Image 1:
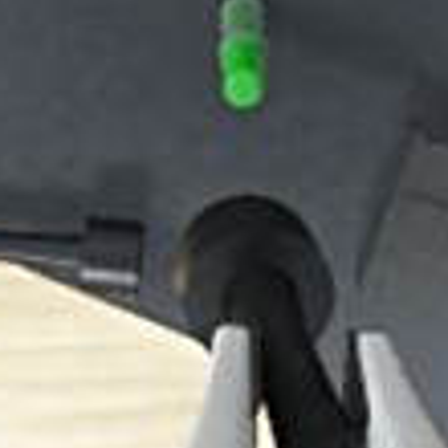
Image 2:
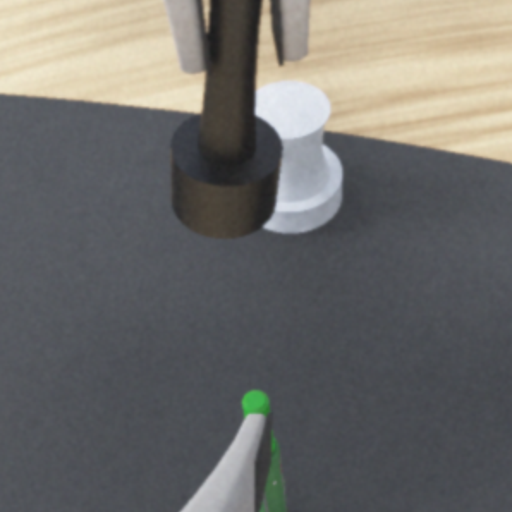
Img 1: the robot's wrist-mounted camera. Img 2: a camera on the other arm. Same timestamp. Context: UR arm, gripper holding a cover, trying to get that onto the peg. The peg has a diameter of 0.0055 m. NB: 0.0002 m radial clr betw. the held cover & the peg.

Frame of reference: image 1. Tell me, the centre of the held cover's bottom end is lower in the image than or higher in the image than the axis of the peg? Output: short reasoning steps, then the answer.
Leading end at (245, 262), peg at (244, 89)
Gap along the axis ≈ 65.7 mm
Pushed straight on, it lands at (243, 111)
Its miss has a component of 21.6 px toward the bottom of the picture
Scale that way ≈ 6.66 px/mm
Offset = 21.6 / 6.66 = 3.2 mm
Answer: lower
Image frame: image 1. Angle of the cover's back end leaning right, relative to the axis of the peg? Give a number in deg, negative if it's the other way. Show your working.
Leading end at (245, 262)
30 mm back along its center line: (290, 378)
If it were straight, that would be at (246, 377)
The difference has a component of 44.4 px right
At about 11.33 px/mm, that's 44.4 / 11.33 = 3.9 mm
Its back end leans asin(3.9 / 30) = 7° that way, so its leading end points left
Answer: 7
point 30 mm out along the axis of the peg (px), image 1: (245, 143)
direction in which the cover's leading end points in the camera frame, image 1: [-0.10, -0.38, 0.92]
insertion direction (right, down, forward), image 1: [0.03, -0.38, 0.93]
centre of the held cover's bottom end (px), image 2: (224, 200)
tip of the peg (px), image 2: (255, 400)
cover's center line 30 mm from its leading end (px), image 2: (233, 36)
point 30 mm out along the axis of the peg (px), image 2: (242, 319)
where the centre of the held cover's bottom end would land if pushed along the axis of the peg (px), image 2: (257, 413)
